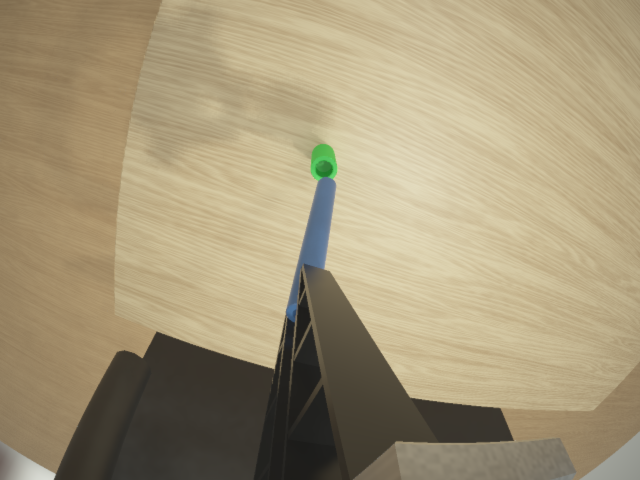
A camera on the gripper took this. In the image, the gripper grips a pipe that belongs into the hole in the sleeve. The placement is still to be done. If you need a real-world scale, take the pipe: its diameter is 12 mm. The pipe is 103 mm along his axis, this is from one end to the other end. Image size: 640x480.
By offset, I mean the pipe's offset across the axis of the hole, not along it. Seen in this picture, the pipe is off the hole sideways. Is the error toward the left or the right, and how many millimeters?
Toward the right, 1.1 mm
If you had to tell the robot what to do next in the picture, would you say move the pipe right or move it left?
I'd say move it left.
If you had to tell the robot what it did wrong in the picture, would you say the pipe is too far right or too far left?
I'd say it's too far right.
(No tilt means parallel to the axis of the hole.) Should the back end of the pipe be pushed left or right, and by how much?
Right, 7°
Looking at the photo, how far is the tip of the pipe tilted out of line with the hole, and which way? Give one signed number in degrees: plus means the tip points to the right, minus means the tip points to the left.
7°
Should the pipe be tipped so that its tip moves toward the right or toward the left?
Its tip should move toward the left.
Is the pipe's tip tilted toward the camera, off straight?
Yes.
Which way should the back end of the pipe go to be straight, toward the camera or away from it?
Toward the camera, by 9°.
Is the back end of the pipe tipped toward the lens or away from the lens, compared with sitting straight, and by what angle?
Away from the lens, 9°
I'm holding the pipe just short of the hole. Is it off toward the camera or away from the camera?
It's off away from the camera.
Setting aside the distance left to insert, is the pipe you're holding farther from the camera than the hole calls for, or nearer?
Farther
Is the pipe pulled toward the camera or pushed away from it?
pushed
